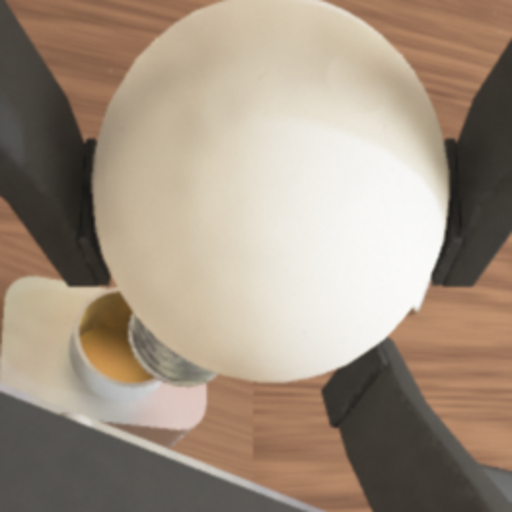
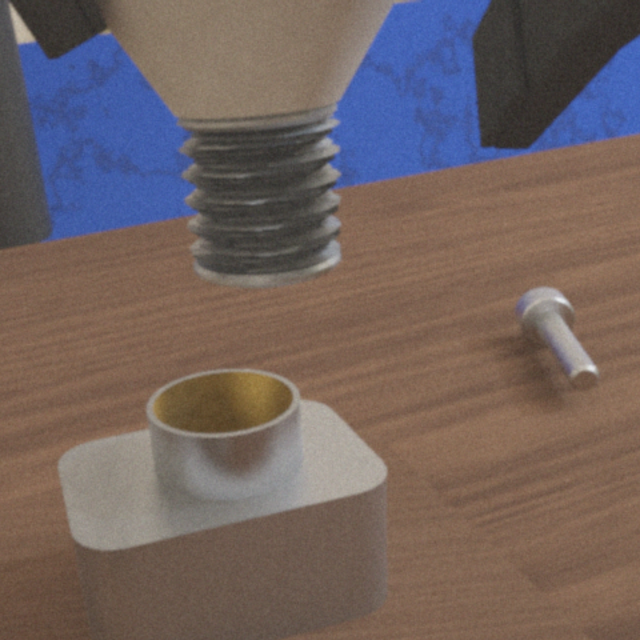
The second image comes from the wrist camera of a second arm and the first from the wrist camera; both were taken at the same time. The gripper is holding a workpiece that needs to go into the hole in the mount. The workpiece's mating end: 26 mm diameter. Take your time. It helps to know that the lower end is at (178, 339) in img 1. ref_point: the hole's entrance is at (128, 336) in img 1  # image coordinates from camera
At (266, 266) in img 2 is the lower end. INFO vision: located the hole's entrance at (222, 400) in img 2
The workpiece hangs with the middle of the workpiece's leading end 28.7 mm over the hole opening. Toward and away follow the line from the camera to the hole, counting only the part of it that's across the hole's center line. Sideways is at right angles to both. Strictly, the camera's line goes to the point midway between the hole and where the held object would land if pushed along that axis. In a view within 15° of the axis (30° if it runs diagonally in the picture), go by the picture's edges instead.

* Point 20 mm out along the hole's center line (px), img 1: (143, 307)
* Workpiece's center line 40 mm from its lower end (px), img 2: (249, 8)
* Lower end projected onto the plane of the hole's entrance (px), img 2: (276, 416)
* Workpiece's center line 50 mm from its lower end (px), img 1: (249, 236)
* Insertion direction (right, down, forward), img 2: [0.09, 0.91, 0.41]

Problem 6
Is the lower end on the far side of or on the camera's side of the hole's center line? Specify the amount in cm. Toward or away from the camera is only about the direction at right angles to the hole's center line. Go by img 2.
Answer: Camera's side, 0.86 cm

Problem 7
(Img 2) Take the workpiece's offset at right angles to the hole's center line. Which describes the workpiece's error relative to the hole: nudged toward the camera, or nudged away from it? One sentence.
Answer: It's nudged toward the camera.
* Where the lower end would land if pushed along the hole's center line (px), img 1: (152, 376)

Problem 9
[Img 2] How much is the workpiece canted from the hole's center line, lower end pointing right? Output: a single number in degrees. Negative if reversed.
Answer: 0

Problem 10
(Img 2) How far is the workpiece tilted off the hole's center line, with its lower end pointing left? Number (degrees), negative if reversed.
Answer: 0
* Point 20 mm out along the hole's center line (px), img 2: (213, 303)

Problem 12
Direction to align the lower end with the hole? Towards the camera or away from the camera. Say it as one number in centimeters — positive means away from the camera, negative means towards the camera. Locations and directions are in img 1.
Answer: 0.67

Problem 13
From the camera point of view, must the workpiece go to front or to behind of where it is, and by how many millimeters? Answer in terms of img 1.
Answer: To behind, 6.7 mm
